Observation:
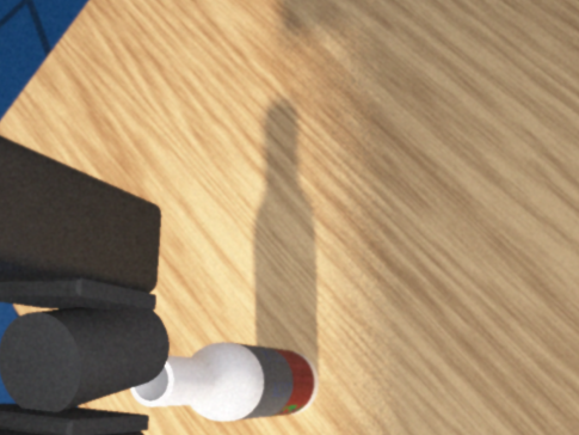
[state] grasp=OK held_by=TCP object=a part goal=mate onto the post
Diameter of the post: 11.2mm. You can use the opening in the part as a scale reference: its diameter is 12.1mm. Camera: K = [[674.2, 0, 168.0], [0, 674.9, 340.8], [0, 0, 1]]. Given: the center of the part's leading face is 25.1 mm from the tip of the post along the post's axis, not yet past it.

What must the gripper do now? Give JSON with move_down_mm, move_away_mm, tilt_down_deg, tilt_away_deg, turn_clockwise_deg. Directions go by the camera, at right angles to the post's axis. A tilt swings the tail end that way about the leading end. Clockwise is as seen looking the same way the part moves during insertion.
{"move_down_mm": 6.8, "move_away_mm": 11.8, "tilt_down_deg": -10, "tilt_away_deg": 3, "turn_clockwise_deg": 0}
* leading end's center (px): x=133, y=343
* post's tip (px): x=150, y=379
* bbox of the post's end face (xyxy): [129, 354, 172, 405]
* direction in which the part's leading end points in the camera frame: [0.47, -0.11, 0.88]
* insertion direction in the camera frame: [0.51, 0.06, 0.86]
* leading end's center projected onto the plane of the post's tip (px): x=200, y=350
